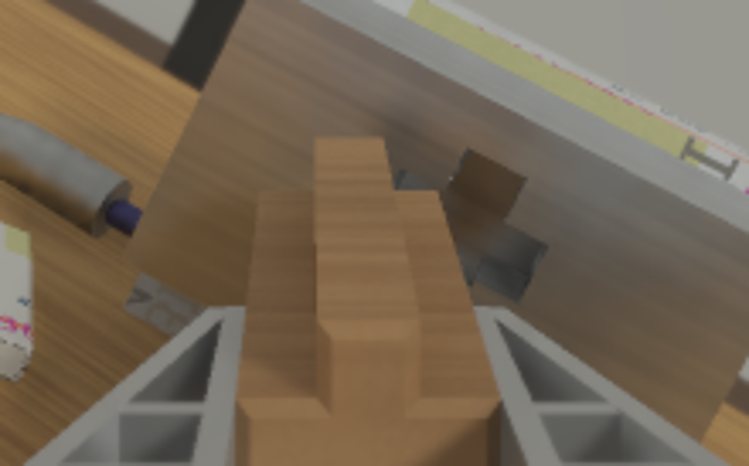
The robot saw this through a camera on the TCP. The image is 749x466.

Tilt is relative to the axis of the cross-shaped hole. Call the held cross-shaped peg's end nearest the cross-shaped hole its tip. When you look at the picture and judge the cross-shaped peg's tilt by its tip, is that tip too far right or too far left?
The tip is too far left.
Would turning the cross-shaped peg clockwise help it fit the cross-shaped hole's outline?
Yes.
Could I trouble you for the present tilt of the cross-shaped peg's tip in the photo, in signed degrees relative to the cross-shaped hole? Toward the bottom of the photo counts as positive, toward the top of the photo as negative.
-5°
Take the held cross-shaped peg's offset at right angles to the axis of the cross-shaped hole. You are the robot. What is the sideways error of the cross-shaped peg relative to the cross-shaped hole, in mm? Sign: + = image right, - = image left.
-8.7 mm
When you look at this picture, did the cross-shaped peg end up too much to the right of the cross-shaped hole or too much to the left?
left
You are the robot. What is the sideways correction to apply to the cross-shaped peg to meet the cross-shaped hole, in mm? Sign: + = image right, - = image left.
+8.7 mm
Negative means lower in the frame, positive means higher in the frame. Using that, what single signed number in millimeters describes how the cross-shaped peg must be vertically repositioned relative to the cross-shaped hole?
-3.6 mm
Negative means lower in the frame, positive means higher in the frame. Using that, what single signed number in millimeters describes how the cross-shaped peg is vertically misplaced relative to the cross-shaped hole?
+3.6 mm
